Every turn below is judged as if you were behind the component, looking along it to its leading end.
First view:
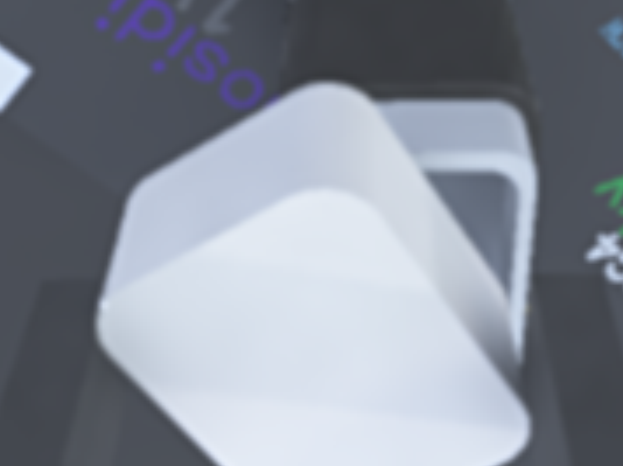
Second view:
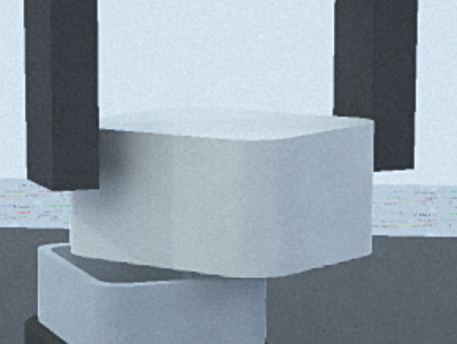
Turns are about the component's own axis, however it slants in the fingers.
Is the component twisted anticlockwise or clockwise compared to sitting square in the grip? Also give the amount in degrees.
anticlockwise, 32 deg
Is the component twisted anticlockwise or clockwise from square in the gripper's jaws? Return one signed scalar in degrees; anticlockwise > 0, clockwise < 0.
+32
